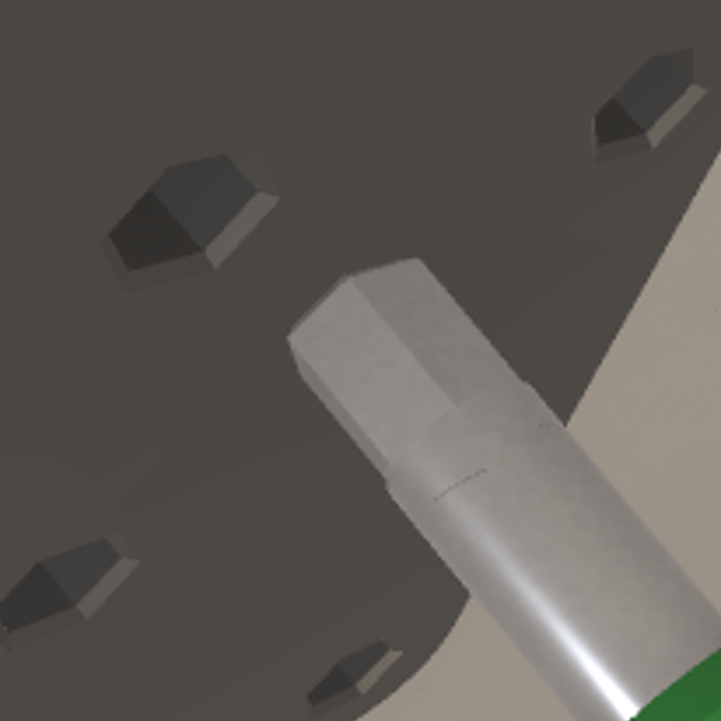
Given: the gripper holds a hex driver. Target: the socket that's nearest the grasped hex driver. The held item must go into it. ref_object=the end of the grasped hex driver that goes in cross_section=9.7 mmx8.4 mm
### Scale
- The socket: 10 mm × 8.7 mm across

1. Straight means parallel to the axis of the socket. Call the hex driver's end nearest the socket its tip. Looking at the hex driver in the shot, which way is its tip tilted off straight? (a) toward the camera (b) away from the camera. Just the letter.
a

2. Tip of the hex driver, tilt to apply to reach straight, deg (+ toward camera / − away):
-2°

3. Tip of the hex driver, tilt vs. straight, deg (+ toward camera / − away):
2°

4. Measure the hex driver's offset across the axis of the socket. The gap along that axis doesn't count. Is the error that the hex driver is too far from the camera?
No

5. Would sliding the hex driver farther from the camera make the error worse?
No

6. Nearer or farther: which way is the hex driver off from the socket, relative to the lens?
Nearer

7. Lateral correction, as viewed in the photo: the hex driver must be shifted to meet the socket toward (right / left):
Left
